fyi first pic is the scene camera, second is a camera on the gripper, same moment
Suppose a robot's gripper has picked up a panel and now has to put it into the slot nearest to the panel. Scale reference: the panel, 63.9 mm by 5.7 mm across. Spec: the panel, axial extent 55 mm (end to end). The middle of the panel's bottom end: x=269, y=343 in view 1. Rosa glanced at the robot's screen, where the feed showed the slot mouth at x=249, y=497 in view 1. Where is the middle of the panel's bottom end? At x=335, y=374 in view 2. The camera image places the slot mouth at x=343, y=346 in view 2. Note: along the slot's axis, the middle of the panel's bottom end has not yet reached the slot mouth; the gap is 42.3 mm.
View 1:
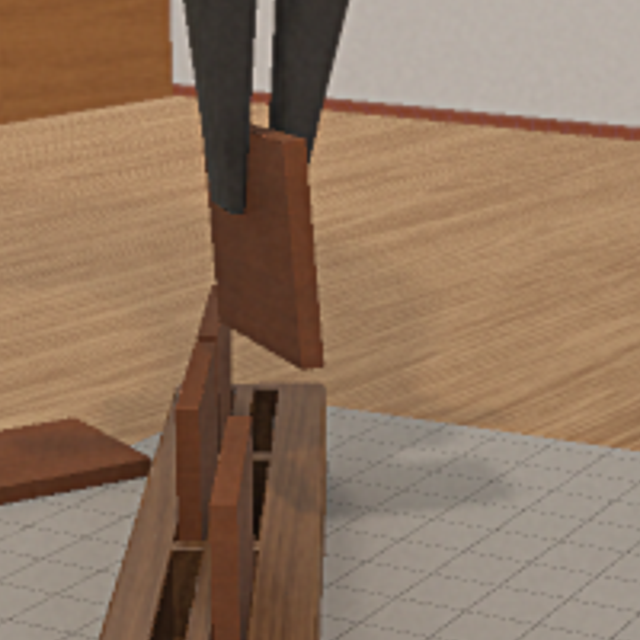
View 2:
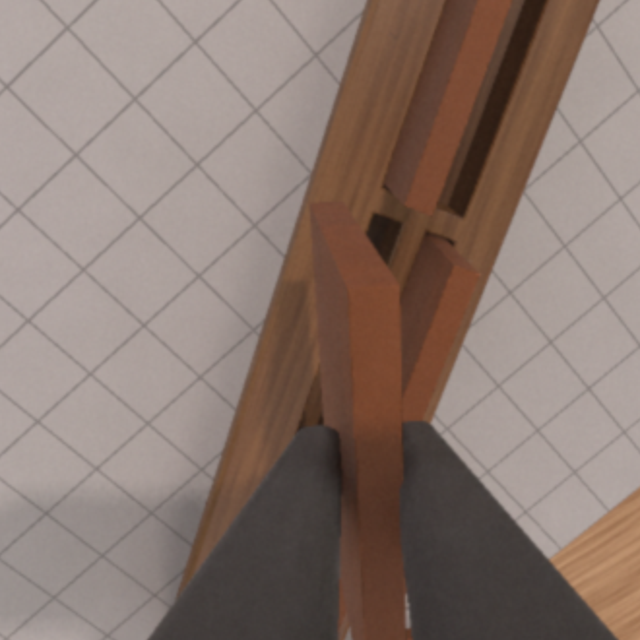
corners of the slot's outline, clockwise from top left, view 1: x=242, y=459, x=268, y=459, x=258, y=540, x=228, y=540
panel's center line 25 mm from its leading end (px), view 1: x=260, y=245
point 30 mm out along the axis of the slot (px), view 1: x=247, y=384
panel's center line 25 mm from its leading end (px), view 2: x=352, y=432
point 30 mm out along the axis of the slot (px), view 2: x=350, y=391
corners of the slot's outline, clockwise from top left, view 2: x=373, y=212, x=403, y=223, x=315, y=467, x=287, y=460
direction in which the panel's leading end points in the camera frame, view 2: [-0.23, -0.38, 0.89]
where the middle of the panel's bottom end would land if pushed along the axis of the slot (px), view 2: x=328, y=314
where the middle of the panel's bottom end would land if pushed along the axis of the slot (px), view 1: x=271, y=505
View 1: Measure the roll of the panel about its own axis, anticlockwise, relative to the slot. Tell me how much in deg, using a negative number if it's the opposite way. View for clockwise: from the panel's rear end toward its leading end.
22
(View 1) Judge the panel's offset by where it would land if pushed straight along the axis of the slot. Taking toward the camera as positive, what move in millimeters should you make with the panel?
-7 mm
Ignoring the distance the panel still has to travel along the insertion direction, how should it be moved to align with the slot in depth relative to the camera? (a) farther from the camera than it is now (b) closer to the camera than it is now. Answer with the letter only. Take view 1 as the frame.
a
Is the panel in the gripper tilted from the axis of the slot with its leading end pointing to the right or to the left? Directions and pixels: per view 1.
right
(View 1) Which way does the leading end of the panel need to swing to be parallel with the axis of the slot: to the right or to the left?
left
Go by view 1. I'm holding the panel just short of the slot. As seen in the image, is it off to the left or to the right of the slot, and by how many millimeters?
To the right, 6 mm
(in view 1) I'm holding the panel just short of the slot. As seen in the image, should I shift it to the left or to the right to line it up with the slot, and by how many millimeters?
To the left, 6 mm
